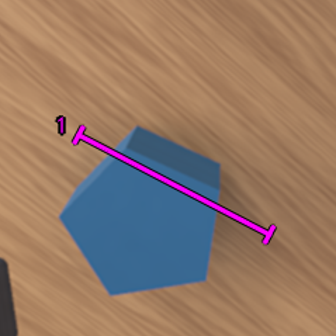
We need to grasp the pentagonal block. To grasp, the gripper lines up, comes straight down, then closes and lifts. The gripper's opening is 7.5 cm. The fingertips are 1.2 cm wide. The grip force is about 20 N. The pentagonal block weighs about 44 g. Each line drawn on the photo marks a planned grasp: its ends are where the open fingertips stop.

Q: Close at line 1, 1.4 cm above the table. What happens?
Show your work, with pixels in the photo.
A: Open fingertips: (78, 135) and (269, 234)
Way in: clear.
The fingers overlap it by 1.1 cm from their tips.
Width at the pads: 4.3 cm
Once gripped, the pads press on it about 20° from head-on.
Weight: about 44 g
Center of mass: (148, 211), 1.4 cm horizontally from the middle of where it's gripped
The pads can hold that.
Answer: It's held firmly, and lifts cleanly.
